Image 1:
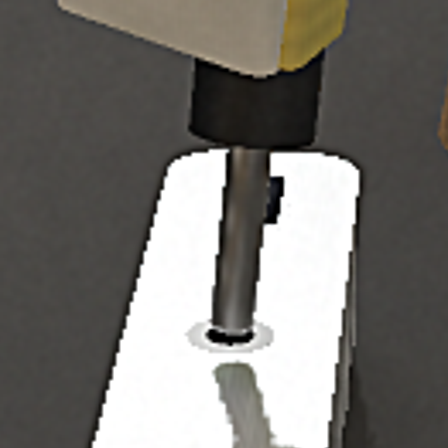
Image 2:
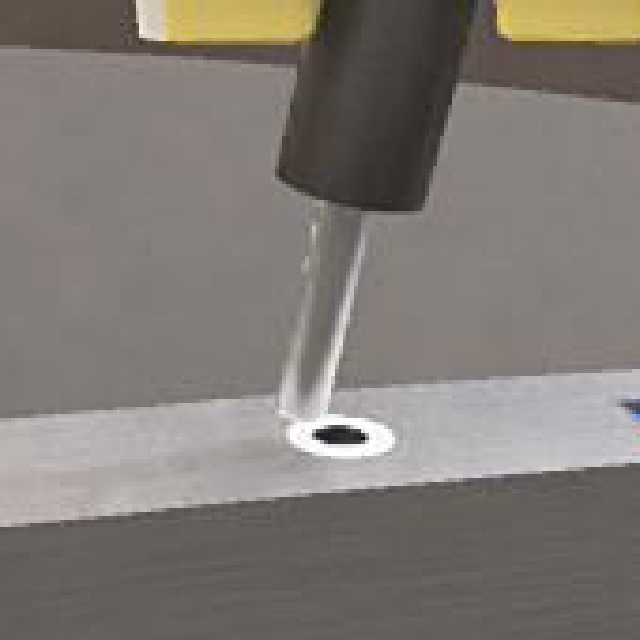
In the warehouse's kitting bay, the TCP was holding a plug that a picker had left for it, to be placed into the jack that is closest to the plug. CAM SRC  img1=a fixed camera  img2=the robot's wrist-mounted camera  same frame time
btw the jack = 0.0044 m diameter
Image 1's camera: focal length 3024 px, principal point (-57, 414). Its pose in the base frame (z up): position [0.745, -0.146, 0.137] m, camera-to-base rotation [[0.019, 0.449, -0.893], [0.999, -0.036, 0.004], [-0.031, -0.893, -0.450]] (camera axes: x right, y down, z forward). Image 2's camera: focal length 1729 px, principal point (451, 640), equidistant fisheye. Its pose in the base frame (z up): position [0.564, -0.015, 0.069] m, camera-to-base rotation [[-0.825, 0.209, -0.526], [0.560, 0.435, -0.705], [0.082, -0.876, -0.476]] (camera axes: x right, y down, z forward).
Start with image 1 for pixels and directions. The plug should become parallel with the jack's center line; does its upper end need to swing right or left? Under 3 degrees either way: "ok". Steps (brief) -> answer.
Bottom at (231, 329)
20 mm back along its center line: (253, 111)
If it were straight, that would be at (233, 120)
The difference has a component of 20.0 px right
At about 11.66 px/mm, that's 20.0 / 11.66 = 1.7 mm
Its upper end leans asin(1.7 / 20) = 5° that way, so its bottom points left
Answer: Left

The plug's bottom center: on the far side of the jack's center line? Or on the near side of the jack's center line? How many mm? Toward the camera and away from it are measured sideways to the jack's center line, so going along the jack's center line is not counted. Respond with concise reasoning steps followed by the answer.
Image 1: bottom at (231, 329), jack at (230, 335)
Image 2: bottom at (298, 413), jack at (340, 436)
Let g be the gap along the axis, d the offset away from image 1's camera, and s the offset to the right in image 1
s ≈ 0.1 mm
In image 1 it looks 0.5 mm out along the axis: 0.9 g + 0.43 d = 0.5
In image 2 it looks -3.3 mm across the axis (right is positive): 0.9 d + 0.44 s = -3.3
Solving: g = 2.3 mm, d = -3.7 mm
Answer: 3.7 mm to the near side

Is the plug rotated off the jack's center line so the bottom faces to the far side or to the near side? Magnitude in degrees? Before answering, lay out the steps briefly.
If it were straight, the plug would be seen about 65° from end-on
It's seen about 73° from end-on
Its upper end leans 73 - 65 = 8° to the far side, so its bottom points to the near side
Answer: 8 degrees to the near side
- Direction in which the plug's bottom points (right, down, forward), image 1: [-0.07, 0.94, 0.33]
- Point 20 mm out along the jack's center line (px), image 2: (356, 182)
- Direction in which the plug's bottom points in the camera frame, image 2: [-0.24, 0.85, 0.47]
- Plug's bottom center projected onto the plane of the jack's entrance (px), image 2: (296, 442)
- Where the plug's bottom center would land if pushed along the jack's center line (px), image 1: (230, 352)
